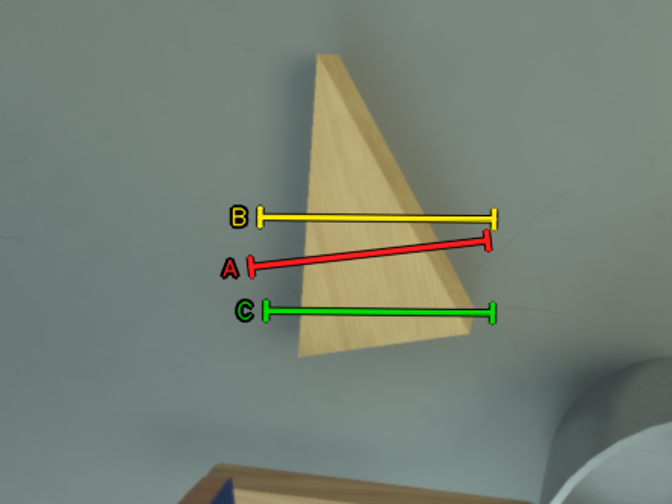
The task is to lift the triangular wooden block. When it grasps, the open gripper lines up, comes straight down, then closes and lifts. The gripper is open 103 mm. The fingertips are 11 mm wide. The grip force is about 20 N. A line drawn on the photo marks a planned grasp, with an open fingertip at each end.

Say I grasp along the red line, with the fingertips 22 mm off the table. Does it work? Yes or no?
Yes
